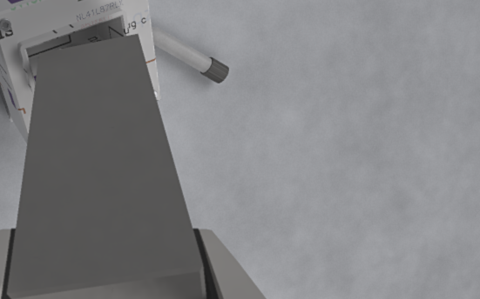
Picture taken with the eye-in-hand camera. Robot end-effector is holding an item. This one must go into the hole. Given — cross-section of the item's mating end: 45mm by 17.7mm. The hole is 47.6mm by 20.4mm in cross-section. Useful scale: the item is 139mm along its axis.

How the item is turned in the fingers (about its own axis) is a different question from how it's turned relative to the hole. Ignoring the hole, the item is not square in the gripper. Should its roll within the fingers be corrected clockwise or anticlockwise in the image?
Clockwise

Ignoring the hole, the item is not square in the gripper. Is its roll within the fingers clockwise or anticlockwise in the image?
Anticlockwise

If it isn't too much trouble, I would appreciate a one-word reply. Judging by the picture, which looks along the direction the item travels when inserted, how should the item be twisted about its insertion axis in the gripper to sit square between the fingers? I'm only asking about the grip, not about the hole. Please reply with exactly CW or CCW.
CW

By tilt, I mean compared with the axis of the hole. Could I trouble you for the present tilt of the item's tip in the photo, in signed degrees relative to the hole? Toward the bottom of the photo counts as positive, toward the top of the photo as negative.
-4.1°

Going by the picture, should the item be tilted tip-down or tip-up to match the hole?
tip-down

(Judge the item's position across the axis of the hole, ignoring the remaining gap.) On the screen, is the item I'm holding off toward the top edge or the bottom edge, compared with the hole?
bottom

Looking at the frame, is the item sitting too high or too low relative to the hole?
Too low

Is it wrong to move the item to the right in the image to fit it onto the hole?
Yes

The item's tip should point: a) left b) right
a

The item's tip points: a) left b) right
b
